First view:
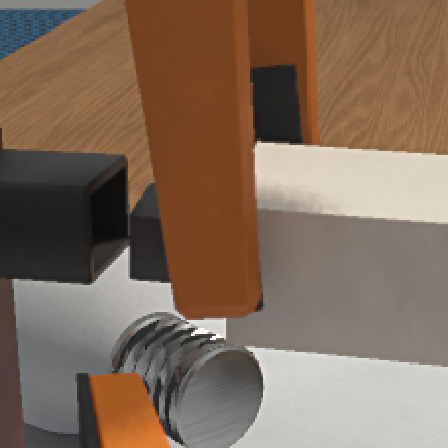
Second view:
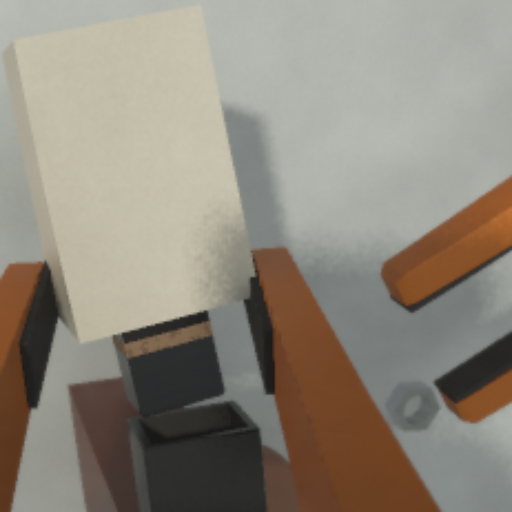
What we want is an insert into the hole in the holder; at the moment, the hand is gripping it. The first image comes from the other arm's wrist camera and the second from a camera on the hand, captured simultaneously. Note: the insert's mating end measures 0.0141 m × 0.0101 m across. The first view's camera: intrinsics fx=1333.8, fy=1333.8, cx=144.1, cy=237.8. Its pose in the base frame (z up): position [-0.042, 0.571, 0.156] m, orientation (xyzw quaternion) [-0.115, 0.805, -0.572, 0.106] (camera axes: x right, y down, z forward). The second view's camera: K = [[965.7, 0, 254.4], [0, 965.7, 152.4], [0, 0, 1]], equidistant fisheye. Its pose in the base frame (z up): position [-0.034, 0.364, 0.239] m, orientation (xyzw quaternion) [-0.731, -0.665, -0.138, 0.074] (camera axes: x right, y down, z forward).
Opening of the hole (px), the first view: (110, 217)
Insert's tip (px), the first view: (138, 230)
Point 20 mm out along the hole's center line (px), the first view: (240, 226)
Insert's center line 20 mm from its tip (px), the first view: (271, 241)
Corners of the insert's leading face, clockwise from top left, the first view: (147, 185), (147, 242), (128, 277), (128, 216)
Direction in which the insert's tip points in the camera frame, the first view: [-0.98, -0.08, 0.19]
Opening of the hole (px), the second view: (191, 423)
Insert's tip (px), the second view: (176, 398)
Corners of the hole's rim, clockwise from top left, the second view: (137, 418), (228, 403), (249, 426), (151, 444)
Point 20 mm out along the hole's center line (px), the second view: (179, 305)
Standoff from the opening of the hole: 3.8 mm
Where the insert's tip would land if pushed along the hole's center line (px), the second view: (178, 420)
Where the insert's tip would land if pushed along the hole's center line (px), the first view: (114, 228)
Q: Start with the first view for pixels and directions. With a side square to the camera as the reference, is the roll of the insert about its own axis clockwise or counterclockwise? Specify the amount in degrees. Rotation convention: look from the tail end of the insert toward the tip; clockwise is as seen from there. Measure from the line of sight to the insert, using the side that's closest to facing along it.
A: 22° counterclockwise
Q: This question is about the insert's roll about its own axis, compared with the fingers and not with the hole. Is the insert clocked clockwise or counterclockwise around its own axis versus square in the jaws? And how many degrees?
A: 15° counterclockwise
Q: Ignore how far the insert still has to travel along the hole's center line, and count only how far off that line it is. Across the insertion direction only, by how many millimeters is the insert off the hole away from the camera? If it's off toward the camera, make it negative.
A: +2.4 mm
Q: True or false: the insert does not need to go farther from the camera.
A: True
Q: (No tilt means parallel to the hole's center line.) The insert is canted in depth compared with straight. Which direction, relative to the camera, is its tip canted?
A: Toward the camera
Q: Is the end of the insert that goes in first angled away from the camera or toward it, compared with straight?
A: toward
